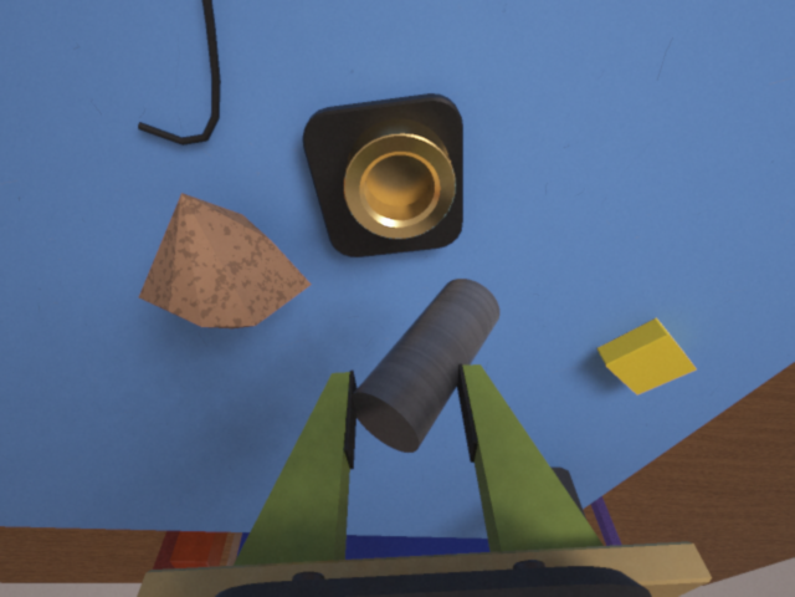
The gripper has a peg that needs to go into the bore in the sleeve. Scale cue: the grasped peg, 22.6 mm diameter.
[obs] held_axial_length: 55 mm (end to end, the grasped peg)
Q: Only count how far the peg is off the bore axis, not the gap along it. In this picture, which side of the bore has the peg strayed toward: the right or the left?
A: It has strayed toward the right.
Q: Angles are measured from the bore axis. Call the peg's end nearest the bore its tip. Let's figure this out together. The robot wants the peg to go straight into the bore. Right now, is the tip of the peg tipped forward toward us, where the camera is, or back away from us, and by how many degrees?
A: Back away from us, 8.5 degrees.
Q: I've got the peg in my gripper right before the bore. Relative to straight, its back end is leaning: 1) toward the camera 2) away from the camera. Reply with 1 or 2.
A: 1
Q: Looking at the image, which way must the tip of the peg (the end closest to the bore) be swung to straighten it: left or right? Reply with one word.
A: left
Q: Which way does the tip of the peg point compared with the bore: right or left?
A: Right
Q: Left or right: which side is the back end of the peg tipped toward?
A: Left
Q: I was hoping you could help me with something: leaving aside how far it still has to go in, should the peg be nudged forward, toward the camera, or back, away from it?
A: forward
